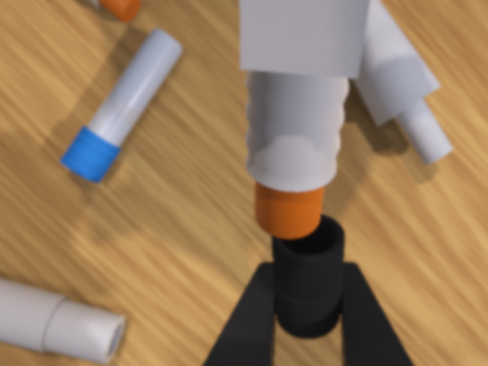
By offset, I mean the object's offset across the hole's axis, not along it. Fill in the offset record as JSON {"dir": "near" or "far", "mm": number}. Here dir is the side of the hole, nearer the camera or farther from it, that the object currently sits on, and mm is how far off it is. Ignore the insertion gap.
{"dir": "near", "mm": 9.7}
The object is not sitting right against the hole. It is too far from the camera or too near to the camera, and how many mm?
Too near to the camera, by 9.7 mm.
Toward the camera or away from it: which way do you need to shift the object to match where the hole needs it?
Away
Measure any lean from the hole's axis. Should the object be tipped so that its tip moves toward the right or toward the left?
Its tip should move toward the right.
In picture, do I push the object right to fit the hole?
Yes
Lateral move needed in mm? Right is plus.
3.6 mm
